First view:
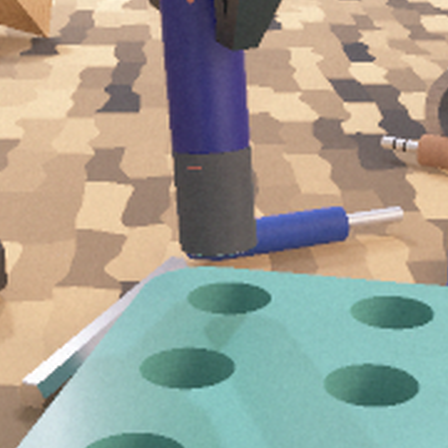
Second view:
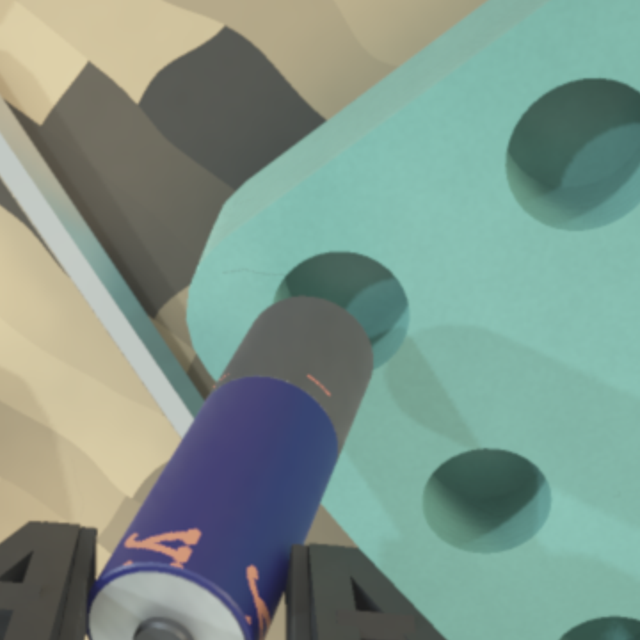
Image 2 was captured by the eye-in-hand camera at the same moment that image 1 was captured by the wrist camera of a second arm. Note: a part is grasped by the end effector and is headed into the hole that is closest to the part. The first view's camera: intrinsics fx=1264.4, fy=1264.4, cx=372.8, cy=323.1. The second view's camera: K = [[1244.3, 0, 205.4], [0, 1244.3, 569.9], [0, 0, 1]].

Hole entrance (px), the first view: (229, 297)
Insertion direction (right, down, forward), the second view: [0.16, -0.60, 0.78]
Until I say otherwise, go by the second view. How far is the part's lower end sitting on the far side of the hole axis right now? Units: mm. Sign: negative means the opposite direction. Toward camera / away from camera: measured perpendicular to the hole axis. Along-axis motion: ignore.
+0.7
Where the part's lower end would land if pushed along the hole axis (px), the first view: (219, 294)
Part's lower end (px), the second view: (309, 356)
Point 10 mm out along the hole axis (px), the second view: (333, 357)
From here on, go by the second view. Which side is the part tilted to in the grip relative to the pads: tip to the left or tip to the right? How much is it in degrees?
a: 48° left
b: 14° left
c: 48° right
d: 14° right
d
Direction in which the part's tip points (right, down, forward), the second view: [0.29, -0.58, 0.77]
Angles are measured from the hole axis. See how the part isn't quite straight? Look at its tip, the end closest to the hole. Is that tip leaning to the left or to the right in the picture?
Right
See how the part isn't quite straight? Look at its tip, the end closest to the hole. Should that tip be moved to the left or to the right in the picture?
Left
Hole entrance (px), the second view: (340, 316)
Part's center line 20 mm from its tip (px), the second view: (263, 448)
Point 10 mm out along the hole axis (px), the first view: (229, 247)
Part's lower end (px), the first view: (219, 247)
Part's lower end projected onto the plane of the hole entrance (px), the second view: (317, 317)
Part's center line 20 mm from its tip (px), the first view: (210, 140)
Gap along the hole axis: 9.4 mm
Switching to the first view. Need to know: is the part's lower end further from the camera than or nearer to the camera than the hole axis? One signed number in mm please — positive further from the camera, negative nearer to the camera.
+1.9
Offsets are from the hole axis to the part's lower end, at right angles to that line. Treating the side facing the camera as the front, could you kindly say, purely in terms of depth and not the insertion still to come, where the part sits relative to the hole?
Behind it
